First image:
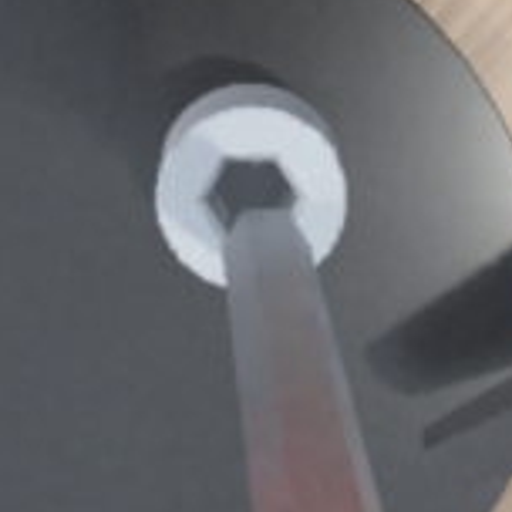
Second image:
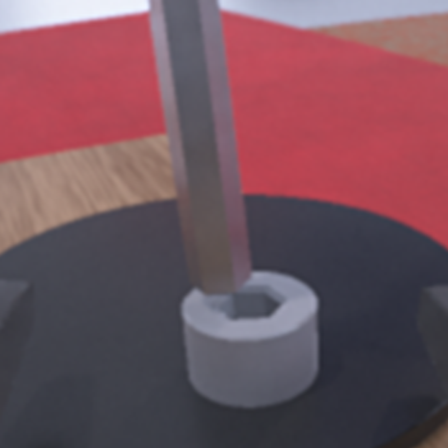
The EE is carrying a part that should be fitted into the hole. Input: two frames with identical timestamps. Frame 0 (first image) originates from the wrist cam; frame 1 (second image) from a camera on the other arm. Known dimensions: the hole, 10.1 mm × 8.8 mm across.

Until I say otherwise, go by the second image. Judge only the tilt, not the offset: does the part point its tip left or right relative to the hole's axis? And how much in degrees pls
3 deg right
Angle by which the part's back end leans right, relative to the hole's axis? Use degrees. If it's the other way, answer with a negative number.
-3
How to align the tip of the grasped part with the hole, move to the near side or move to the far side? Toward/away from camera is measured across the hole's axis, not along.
Near side
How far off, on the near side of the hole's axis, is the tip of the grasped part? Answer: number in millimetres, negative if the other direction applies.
-0.9
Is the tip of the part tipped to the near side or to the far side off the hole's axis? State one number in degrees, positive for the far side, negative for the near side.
1
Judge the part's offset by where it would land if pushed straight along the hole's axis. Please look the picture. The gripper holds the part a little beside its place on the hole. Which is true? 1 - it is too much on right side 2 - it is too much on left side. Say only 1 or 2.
2
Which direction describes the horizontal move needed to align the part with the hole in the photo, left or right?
Right
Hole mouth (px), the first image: (252, 201)
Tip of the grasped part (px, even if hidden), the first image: (265, 244)
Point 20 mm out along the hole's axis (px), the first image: (255, 257)
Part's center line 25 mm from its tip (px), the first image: (283, 334)
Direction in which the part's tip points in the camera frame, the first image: [-0.09, -0.37, 0.93]
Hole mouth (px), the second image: (249, 301)
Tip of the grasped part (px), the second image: (221, 283)
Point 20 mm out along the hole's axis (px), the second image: (242, 179)
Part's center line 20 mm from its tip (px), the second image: (204, 160)
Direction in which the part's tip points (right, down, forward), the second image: [0.12, 0.92, 0.36]
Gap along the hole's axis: 3.0 mm
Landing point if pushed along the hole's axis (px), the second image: (222, 300)
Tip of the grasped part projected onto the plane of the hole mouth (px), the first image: (265, 236)
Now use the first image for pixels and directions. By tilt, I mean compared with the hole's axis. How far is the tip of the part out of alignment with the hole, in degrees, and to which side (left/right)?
2 degrees, left
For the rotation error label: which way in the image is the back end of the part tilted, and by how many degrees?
Right, 2°
